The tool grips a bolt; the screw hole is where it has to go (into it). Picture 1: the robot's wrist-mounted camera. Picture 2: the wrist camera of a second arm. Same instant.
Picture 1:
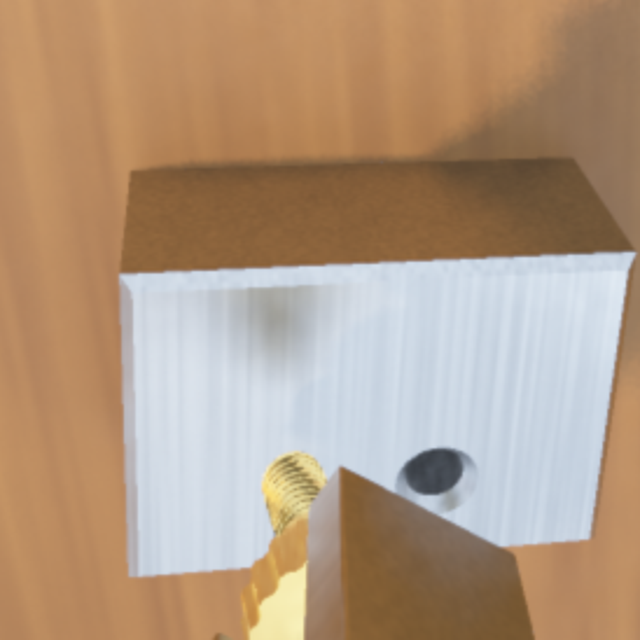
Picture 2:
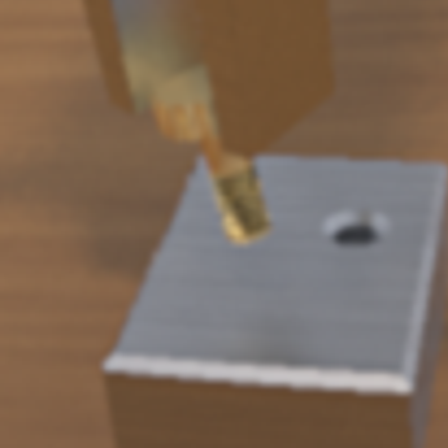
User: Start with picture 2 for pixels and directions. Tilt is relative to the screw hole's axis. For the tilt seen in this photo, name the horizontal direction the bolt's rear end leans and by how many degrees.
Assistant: Left, 10°
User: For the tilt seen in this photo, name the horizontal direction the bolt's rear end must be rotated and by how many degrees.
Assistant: Right, 10°
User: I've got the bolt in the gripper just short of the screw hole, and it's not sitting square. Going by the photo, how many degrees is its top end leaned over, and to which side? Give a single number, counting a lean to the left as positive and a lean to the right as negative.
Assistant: 10°
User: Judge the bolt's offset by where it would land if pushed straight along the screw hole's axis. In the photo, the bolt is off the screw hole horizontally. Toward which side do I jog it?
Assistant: The right side
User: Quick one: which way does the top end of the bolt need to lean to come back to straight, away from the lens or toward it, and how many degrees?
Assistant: Toward the lens, 8°
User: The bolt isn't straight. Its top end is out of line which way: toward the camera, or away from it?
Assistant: away
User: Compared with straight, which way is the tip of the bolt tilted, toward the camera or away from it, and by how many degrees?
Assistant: Toward the camera, 8°
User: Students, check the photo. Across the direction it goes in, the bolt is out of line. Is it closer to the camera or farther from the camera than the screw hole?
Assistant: Closer
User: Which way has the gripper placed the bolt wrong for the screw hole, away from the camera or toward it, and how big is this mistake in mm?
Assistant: Toward the camera, 19 mm.
